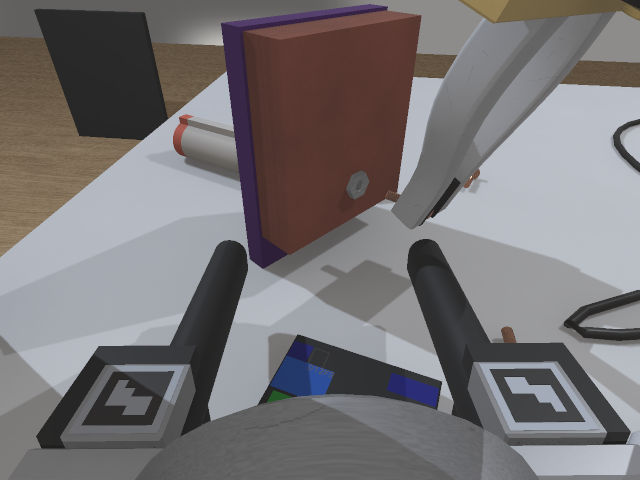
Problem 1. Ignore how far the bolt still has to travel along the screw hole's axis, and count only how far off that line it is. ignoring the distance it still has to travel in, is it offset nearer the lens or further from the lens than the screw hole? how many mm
further from the lens, 6 mm

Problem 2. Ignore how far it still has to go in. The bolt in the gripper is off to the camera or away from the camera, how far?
Away from the camera, 6 mm.

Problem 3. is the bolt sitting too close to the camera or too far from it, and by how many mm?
too far from the camera, 6 mm

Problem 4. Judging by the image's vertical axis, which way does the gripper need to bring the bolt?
Down

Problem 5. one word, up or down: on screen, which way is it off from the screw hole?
up
